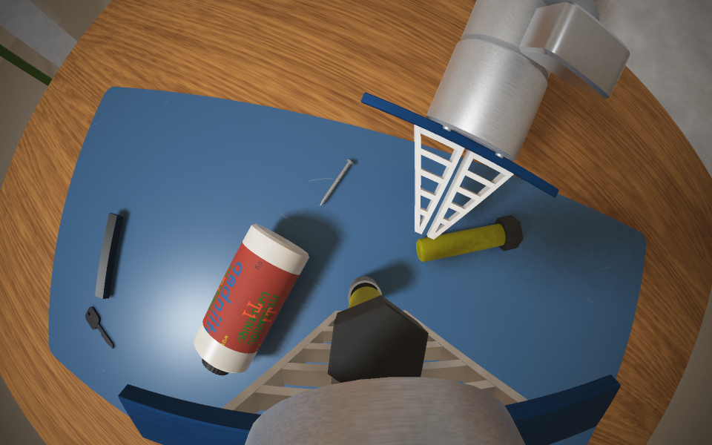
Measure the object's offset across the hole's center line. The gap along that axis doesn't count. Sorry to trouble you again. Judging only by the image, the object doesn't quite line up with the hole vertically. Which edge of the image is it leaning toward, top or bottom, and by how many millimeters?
Top, 2.6 mm
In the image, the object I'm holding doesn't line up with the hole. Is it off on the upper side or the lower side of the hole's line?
upper
